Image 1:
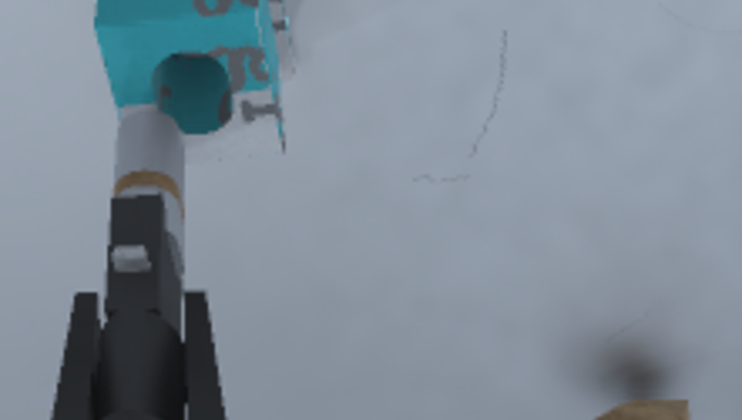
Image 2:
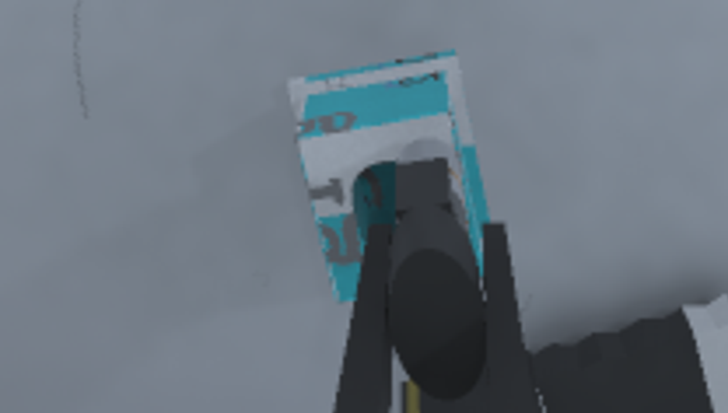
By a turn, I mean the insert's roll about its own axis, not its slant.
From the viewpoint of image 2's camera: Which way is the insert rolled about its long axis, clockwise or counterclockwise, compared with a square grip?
counterclockwise

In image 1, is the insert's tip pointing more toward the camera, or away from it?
away

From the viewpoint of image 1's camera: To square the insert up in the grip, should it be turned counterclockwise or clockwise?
clockwise
